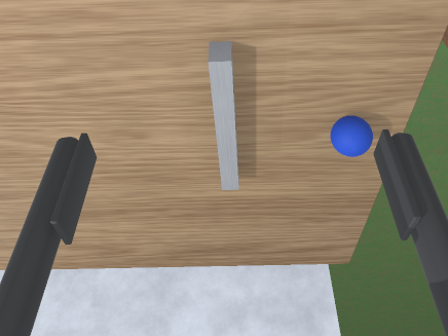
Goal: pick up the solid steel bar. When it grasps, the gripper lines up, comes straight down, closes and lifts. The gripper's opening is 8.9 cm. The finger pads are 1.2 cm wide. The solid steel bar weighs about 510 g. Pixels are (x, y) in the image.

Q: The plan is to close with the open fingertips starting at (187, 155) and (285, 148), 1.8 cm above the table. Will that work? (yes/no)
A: yes
